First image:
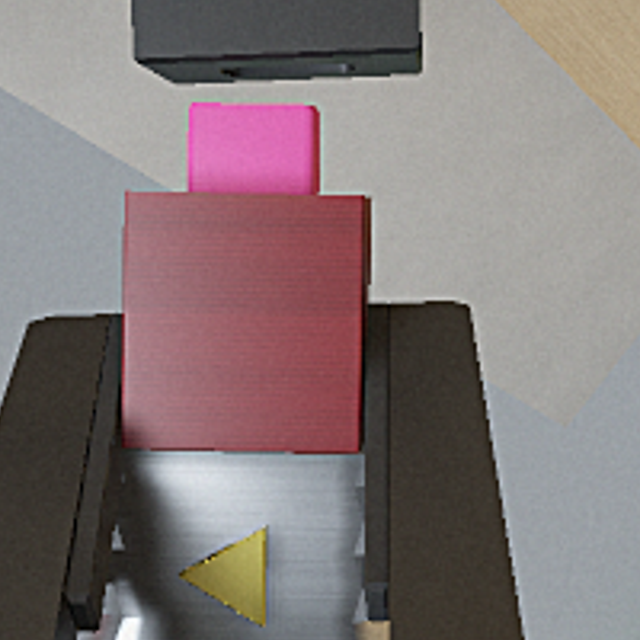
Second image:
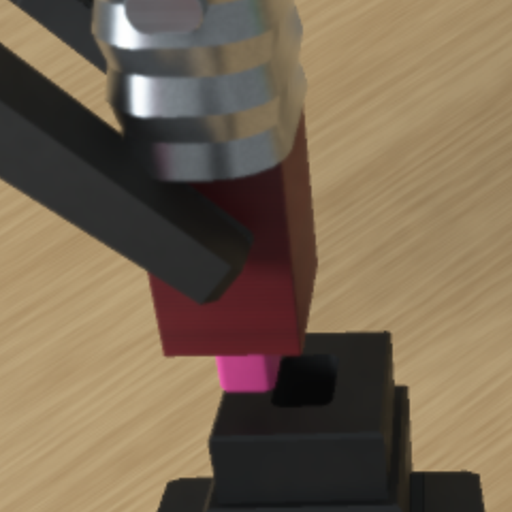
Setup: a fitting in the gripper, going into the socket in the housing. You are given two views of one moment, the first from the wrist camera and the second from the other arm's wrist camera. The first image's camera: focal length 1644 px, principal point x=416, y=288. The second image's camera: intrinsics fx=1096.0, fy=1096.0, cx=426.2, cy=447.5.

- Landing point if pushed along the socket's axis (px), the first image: x=253, y=64
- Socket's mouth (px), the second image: x=306, y=379
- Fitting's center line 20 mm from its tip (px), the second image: x=227, y=172
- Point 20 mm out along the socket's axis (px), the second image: x=285, y=190
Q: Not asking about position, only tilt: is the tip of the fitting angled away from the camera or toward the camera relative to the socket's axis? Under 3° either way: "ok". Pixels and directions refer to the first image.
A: ok
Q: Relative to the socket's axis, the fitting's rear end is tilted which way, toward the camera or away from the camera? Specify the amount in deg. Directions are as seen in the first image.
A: Away, 1°
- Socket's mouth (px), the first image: x=287, y=70
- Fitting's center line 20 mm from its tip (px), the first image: x=251, y=373
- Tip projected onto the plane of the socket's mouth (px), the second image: x=257, y=391
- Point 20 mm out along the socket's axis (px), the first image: x=298, y=328
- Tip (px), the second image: x=253, y=365
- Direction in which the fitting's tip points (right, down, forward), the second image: [0.02, 0.79, 0.61]
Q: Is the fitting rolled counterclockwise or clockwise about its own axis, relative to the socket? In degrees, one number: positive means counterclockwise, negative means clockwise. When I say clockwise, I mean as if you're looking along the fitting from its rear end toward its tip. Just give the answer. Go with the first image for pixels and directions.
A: 0
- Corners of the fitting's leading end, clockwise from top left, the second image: x=234, y=341, x=284, y=340, x=273, y=390, x=221, y=391
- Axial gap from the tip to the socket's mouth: 3.1 mm
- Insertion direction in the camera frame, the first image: [-0.04, -1.00, -0.03]
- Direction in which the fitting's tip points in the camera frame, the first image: [0.02, -1.00, -0.05]
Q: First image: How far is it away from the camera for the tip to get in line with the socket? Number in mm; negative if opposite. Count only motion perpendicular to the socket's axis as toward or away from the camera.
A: 4.4
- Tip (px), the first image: x=255, y=106
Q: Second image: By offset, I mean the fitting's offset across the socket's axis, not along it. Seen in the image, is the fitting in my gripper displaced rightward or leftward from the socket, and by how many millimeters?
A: Leftward, 5.0 mm
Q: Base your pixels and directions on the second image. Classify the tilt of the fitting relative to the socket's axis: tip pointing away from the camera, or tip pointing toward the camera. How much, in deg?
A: Away, 4°
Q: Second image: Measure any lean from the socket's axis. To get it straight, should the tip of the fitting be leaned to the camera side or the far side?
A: Lean it 4° to the camera side.
